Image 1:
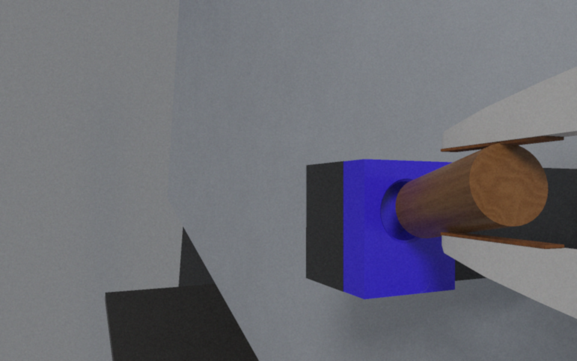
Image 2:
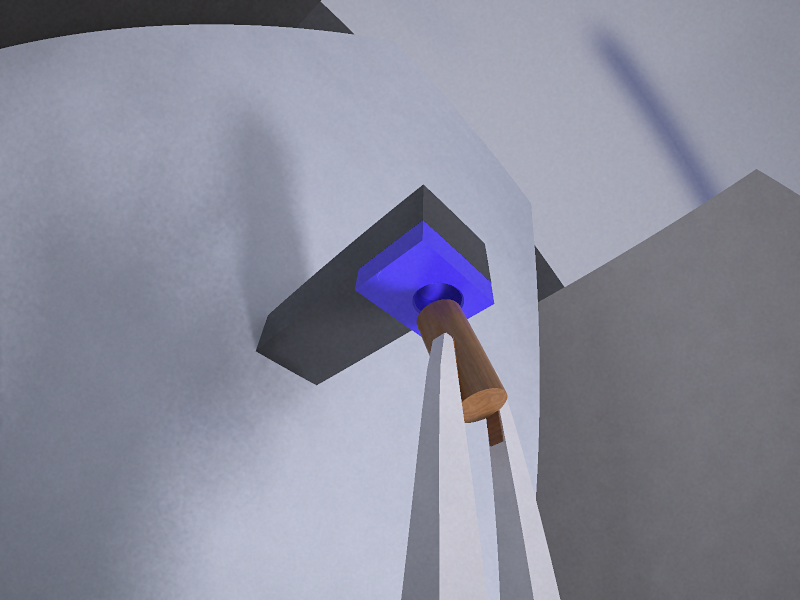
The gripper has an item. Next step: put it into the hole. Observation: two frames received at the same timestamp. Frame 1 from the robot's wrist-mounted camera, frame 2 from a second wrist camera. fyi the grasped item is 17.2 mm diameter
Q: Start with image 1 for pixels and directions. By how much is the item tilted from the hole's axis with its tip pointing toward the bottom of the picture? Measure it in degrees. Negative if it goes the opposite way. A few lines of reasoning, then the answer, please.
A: Tip at (424, 208)
30 mm back along its center line: (482, 191)
If it were straight, that would be at (513, 212)
The difference has a component of 18.8 px toward the top of the picture
At about 4.44 px/mm, that's 18.8 / 4.44 = 4.2 mm
Its rear end leans asin(4.2 / 30) = 8° that way, so its tip points toward the bottom of the picture
Answer: +8

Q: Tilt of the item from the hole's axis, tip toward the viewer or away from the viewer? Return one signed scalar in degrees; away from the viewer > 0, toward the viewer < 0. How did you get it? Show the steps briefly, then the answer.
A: Tip at (424, 208)
30 mm back along its center line: (482, 191)
If it were straight, that would be at (513, 212)
The difference has a component of 27.1 px toward the viewer
At about 3.24 px/mm, that's 27.1 / 3.24 = 8.4 mm
Its rear end leans asin(8.4 / 30) = 16° that way, so its tip points away from the viewer
Answer: +16
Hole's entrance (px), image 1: (407, 210)
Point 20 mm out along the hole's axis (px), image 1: (456, 213)
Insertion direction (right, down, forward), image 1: [-0.41, 0.01, 0.91]
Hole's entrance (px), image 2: (438, 301)
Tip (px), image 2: (439, 317)
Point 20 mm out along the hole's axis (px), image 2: (438, 344)
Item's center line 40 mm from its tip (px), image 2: (481, 406)
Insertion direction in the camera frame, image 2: [0.05, -0.71, 0.70]
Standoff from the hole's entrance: 6.9 mm
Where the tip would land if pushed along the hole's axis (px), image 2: (439, 303)
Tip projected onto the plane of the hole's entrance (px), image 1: (408, 207)

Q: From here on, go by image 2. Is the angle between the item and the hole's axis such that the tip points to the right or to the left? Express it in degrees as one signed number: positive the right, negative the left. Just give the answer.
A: -18

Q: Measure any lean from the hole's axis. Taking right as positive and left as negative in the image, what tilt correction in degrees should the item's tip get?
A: 18°
